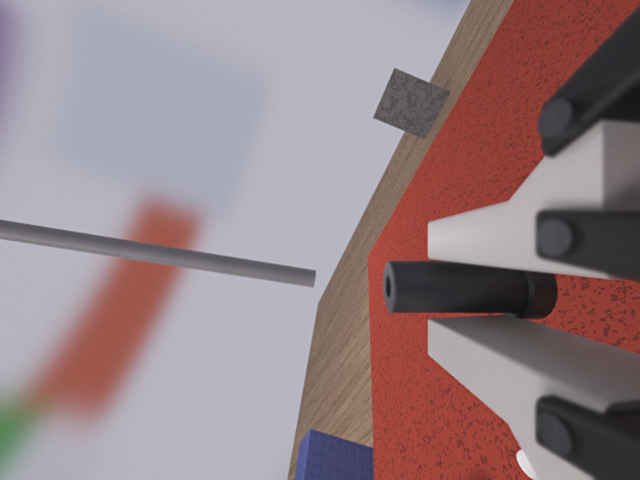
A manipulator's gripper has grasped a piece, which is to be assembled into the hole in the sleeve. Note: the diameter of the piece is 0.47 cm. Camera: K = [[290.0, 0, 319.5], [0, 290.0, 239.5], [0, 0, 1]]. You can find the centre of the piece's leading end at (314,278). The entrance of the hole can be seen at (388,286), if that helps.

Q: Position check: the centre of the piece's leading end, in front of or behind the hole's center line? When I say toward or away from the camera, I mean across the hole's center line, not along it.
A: behind
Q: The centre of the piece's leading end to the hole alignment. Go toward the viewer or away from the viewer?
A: toward
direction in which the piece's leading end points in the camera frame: [0.98, 0.17, 0.10]
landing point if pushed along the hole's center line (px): (385,278)
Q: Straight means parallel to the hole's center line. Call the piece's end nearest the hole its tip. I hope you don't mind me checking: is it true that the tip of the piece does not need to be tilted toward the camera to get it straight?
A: No
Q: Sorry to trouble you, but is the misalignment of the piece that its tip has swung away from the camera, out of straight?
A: Yes
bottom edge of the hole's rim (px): (388,297)
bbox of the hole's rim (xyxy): [385, 275, 390, 297]
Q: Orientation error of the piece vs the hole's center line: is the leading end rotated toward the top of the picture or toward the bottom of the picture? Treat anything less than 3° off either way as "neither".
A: down
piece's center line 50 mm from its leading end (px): (118,247)
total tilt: 11°
